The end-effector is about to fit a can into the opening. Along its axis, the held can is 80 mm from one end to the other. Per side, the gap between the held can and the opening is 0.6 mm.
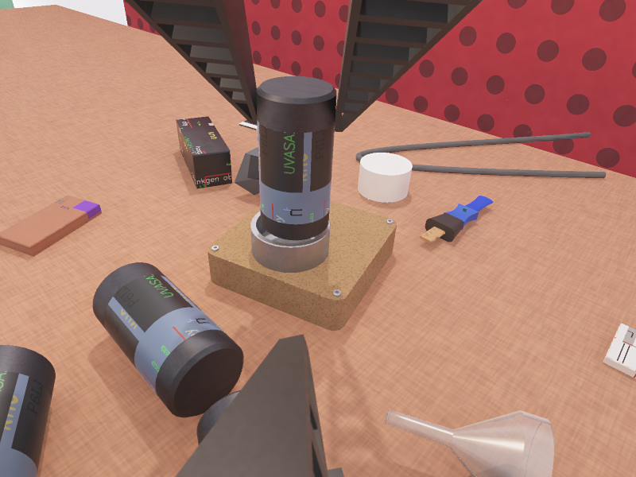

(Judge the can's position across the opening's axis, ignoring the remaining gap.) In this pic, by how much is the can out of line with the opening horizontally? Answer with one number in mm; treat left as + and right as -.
-2.5 mm

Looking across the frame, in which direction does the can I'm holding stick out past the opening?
To the right.

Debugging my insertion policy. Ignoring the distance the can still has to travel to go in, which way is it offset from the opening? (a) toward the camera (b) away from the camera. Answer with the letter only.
a
